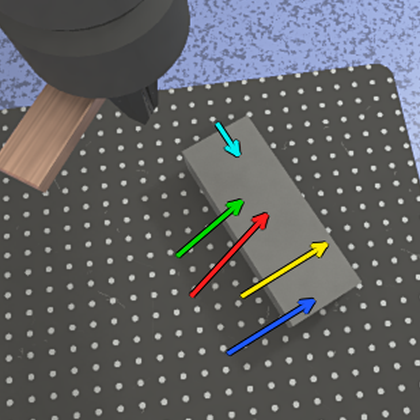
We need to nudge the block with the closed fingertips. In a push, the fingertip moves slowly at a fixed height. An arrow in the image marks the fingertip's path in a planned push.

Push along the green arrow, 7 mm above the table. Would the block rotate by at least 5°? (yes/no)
yes
